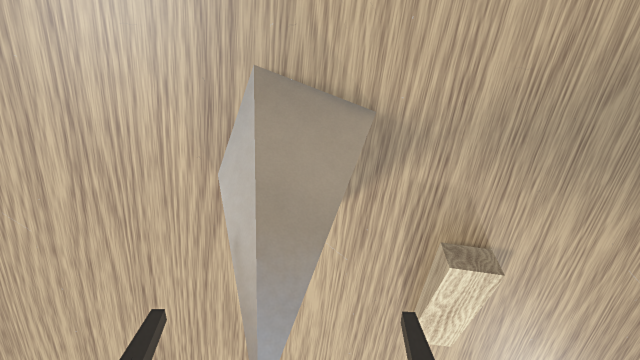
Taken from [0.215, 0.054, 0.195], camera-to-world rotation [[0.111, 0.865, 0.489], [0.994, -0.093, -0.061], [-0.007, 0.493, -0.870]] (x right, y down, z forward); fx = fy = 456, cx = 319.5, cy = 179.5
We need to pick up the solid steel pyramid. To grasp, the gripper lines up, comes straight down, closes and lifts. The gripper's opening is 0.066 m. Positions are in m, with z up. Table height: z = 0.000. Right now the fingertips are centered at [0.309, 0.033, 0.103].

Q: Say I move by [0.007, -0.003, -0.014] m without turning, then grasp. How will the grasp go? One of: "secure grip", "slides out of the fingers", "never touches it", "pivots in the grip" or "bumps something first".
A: slides out of the fingers
